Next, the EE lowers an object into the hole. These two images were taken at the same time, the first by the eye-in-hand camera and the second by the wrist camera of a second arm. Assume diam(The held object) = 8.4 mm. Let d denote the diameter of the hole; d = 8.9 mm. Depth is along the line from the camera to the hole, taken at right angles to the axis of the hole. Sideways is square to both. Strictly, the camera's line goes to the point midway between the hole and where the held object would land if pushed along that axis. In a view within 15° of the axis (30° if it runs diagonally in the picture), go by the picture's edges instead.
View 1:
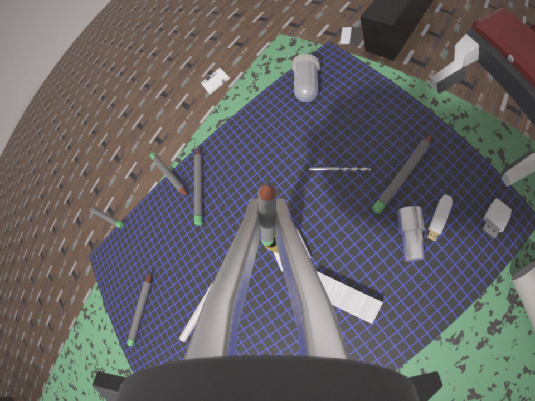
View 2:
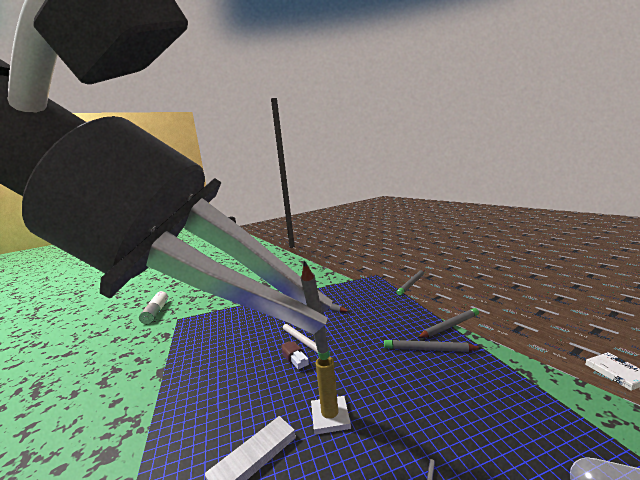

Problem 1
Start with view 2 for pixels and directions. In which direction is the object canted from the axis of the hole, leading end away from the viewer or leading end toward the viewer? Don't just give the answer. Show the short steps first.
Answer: If it were straight, the object would be seen about 54° from end-on
It's seen about 34° from end-on
Its back end leans 54 - 34 = 20° toward the viewer, so its leading end points away from the viewer
Answer: away

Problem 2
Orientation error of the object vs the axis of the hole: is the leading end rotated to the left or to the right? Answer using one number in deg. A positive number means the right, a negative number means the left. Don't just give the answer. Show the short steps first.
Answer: Leading end at (324,355)
50 mm back along its center line: (314,309)
If it were straight, that would be at (317,292)
The difference has a component of 4.8 px to the left
At about 1.52 px/mm, that's 4.8 / 1.52 = 3.2 mm
Its back end leans asin(3.2 / 50) = 4° that way, so its leading end points to the right
Answer: 4

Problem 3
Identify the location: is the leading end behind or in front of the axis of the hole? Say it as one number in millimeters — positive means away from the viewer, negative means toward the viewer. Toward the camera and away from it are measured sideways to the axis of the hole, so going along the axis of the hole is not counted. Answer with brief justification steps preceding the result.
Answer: View 2: leading end at (324,355), hole at (324,361)
View 1: leading end at (267,240), hole at (271,240)
Let g be the gap along the axis, d the offset away from view 2's camera, and s the offset to the right in view 2
s ≈ 0.3 mm
In view 2 it looks 4.0 mm out along the axis: 0.8 g + 0.6 d = 4.0
In view 1 it looks 1.1 mm across the axis (down is positive): 0.78 d - 0.63 s = 1.1
Solving: g = 3.8 mm, d = 1.7 mm
Answer: 1.7

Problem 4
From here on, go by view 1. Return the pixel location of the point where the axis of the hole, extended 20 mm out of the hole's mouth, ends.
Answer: (260,234)

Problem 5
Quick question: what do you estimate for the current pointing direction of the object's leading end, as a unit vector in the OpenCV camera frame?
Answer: [0.00, 0.39, 0.92]

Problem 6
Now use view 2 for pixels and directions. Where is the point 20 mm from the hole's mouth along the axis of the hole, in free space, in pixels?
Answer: (322,337)

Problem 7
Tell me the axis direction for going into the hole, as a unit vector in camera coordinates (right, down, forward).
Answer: [0.09, 0.96, 0.27]

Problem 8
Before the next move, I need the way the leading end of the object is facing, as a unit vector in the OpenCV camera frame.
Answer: [0.13, 0.80, 0.59]

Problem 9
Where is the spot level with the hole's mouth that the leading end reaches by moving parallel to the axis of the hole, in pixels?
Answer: (324,359)

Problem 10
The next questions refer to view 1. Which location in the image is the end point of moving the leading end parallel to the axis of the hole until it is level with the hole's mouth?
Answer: (269,241)

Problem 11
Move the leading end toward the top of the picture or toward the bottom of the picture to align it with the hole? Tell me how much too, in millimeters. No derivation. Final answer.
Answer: 1.1 mm up

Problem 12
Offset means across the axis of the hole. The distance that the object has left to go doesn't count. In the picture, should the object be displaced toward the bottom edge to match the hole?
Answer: No
